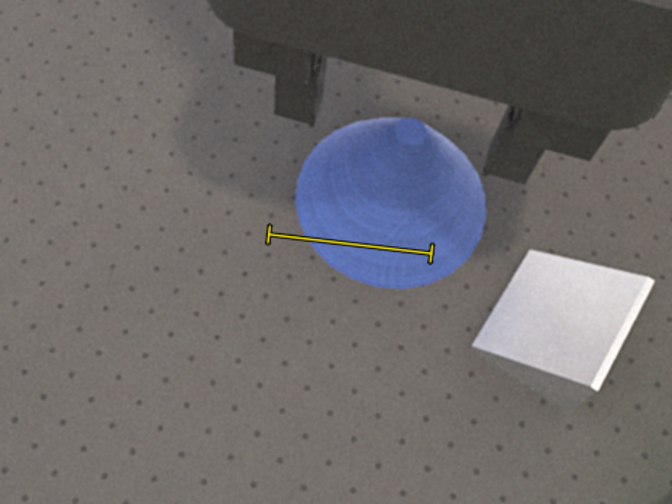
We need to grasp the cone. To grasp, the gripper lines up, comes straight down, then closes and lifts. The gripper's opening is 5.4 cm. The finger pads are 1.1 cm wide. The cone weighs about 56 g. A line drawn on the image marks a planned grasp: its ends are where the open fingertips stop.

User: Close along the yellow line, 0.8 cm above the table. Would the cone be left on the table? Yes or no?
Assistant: Yes
